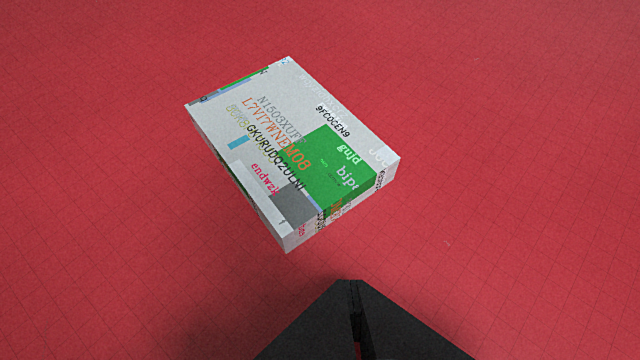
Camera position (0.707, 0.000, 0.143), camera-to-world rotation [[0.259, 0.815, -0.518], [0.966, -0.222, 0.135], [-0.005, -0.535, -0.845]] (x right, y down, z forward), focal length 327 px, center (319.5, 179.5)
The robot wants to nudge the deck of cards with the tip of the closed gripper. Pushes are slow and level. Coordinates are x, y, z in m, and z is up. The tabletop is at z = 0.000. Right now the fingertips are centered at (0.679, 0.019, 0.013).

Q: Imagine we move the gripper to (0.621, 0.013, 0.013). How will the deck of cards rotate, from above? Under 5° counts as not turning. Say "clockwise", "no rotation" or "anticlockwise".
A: no rotation

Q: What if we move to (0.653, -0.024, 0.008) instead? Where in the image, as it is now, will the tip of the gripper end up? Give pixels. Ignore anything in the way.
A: (232, 258)
